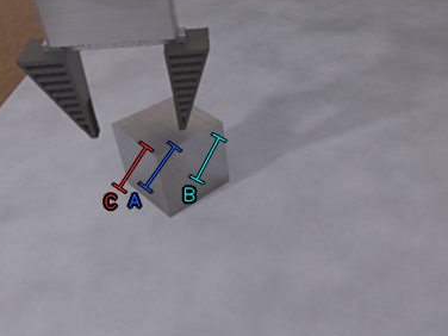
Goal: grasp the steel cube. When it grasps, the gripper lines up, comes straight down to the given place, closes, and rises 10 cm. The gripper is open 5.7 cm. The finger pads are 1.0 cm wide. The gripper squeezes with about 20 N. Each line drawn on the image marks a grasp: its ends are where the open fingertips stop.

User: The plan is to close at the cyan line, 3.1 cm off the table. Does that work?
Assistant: No
